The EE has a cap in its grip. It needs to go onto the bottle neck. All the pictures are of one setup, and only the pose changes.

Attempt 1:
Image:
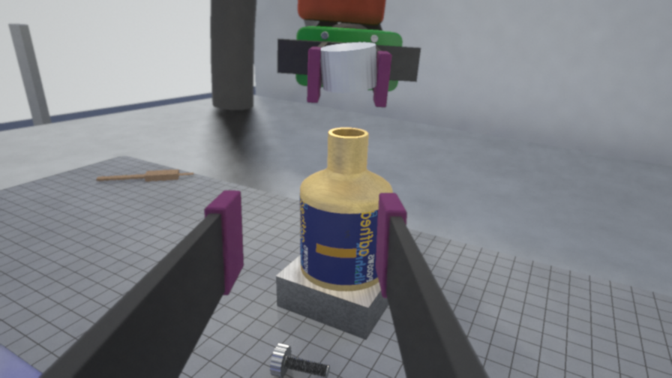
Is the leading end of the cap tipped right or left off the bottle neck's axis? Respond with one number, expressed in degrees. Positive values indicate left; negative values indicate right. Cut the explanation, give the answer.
-6

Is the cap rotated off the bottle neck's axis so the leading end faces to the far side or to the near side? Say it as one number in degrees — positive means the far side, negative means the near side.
4

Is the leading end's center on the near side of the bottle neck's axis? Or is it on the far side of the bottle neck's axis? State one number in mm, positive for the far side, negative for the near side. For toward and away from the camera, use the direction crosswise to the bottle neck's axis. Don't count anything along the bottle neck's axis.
-4.2

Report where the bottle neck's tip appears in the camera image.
(348, 132)

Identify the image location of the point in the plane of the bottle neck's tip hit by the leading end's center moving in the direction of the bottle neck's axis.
(348, 134)

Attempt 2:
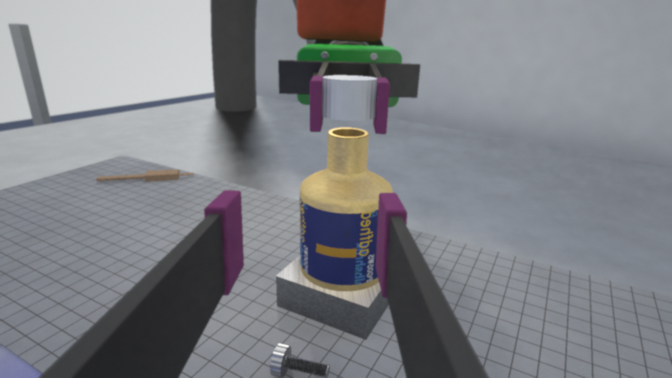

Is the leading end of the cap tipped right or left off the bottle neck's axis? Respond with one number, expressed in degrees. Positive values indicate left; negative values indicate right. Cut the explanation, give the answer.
0

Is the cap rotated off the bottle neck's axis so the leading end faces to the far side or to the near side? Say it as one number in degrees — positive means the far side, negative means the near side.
-3

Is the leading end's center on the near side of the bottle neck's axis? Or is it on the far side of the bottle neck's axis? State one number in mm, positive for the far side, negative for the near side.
-6.4

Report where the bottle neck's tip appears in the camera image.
(348, 132)

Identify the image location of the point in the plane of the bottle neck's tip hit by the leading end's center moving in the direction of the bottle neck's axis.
(347, 135)

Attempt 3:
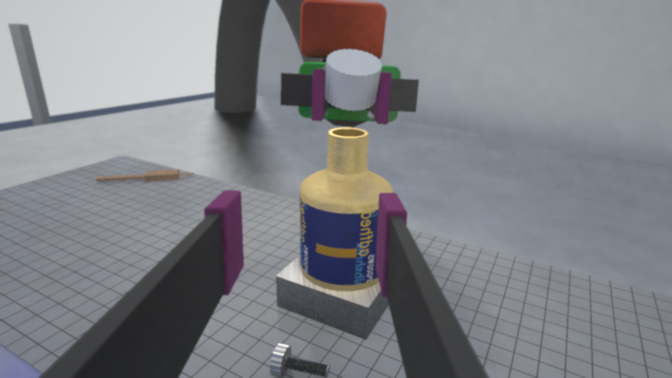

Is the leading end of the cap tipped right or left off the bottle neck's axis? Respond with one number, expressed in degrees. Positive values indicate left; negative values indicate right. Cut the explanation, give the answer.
5

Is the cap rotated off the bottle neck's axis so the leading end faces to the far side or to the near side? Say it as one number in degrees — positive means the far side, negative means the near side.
21

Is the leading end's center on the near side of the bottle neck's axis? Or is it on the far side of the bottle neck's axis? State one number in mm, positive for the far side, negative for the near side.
0.0

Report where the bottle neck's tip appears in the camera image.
(348, 132)

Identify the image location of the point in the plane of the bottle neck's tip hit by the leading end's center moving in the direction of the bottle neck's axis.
(348, 132)

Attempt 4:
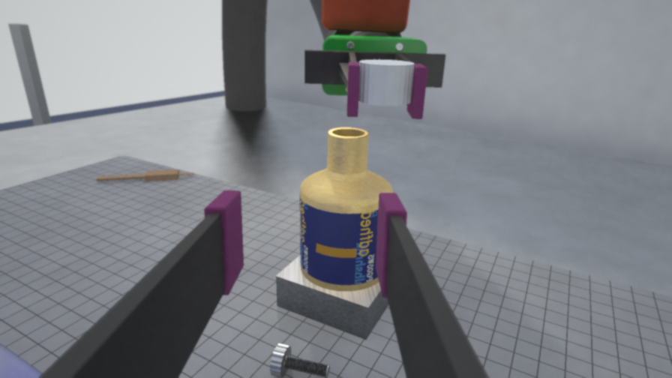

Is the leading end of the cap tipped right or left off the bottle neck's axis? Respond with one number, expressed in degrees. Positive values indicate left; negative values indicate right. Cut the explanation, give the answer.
0

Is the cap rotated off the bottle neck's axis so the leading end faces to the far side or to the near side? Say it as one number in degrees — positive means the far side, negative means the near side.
0

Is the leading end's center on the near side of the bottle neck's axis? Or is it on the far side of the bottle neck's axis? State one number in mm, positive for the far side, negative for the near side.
-0.1

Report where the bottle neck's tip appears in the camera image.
(348, 132)

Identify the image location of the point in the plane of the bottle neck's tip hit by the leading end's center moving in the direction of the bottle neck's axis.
(381, 134)

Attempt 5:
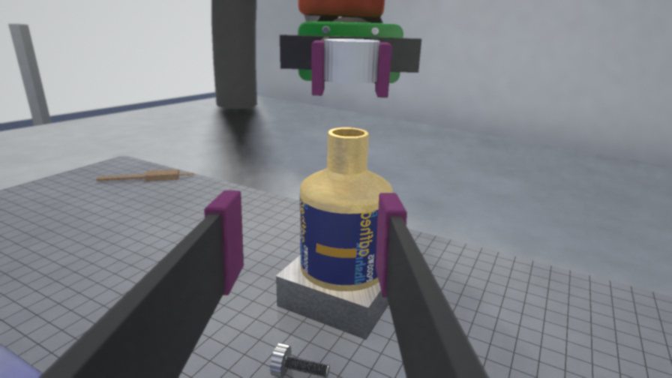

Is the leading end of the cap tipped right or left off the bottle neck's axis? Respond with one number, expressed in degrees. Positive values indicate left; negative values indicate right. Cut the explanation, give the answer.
0

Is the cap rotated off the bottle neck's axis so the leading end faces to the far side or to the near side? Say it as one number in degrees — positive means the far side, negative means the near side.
0

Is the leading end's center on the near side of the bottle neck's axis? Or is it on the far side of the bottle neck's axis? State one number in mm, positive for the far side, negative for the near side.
0.0

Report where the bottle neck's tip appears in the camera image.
(348, 132)

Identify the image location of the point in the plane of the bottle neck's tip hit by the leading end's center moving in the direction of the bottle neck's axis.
(348, 132)

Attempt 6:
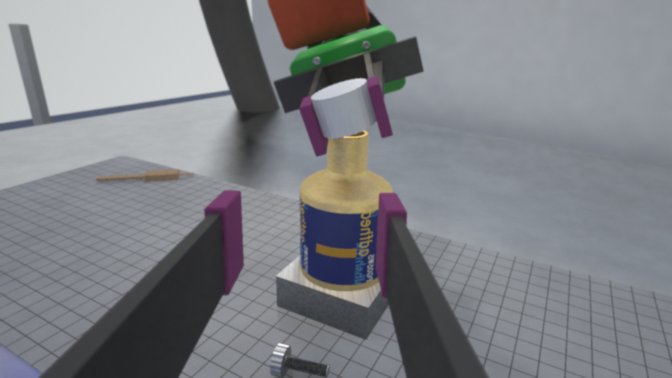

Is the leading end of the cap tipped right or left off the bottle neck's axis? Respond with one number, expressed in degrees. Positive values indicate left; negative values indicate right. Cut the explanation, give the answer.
-19

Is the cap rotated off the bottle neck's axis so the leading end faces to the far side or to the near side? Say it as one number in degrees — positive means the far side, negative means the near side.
4

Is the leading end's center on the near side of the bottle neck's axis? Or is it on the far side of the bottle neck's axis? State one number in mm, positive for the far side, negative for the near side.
-18.4

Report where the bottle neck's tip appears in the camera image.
(348, 132)

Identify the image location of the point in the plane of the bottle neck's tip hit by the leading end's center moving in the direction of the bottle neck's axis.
(349, 142)

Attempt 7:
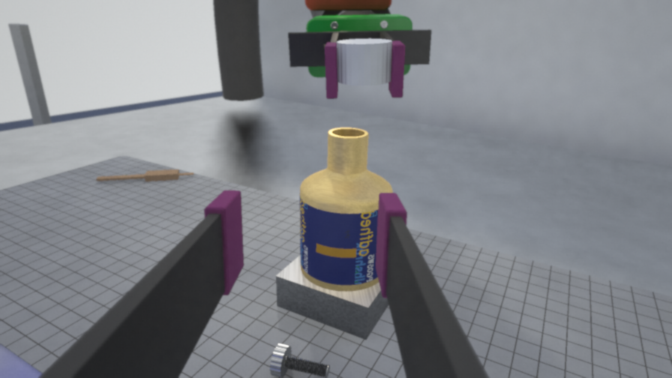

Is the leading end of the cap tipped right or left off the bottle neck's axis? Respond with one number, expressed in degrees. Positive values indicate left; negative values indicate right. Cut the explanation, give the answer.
-3

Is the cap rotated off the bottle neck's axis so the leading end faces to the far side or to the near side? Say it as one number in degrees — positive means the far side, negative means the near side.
3

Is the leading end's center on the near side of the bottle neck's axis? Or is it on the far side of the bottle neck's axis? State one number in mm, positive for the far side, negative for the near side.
0.4

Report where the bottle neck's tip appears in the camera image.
(348, 132)

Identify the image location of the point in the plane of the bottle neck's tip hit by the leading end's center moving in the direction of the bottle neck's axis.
(361, 132)

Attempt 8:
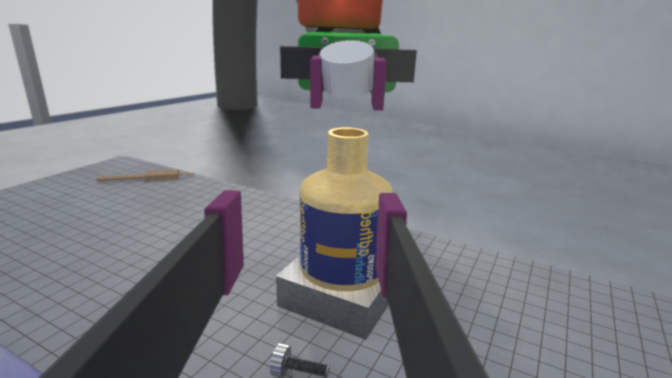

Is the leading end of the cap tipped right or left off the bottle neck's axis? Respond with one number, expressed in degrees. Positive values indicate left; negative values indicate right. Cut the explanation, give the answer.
-5

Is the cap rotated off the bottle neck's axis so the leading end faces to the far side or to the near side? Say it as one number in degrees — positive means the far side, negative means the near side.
20

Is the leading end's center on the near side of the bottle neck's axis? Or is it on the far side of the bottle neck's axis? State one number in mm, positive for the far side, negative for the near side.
10.0

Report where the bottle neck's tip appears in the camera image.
(348, 132)

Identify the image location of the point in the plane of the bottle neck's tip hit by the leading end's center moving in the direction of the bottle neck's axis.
(347, 127)
